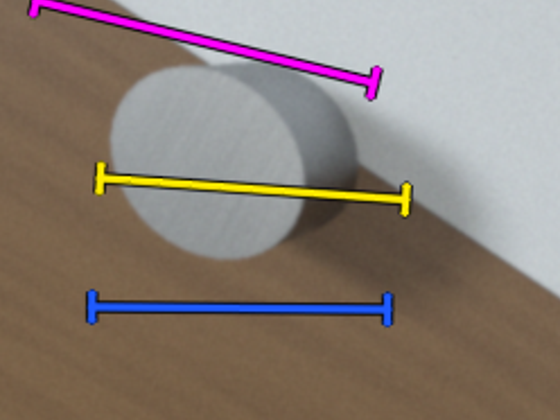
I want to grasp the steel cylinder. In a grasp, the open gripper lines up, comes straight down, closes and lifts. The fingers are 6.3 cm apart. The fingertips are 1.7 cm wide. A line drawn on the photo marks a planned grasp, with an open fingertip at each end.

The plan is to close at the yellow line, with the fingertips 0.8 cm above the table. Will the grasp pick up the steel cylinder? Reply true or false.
true
